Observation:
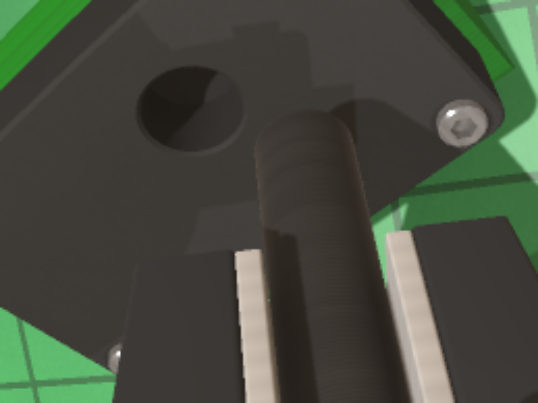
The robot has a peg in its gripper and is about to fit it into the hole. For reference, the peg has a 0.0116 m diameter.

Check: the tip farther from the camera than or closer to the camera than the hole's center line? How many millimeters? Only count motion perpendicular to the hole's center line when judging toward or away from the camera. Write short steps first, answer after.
Tip at (303, 149), hole at (192, 112)
Gap along the axis ≈ 11.2 mm
Pushed straight in, it lands at (294, 95)
Its miss has a component of 7.0 px closer to the camera
Scale that way ≈ 6.49 px/mm
Offset = 7.0 / 6.49 = 1.1 mm
So: Closer, 1.1 mm
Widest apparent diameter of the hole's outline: 104 px
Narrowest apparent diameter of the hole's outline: 84 px
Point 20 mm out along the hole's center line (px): (195, 216)
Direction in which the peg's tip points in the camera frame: [-0.11, -0.74, 0.66]
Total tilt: 0 deg
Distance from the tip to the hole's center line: 13.1 mm
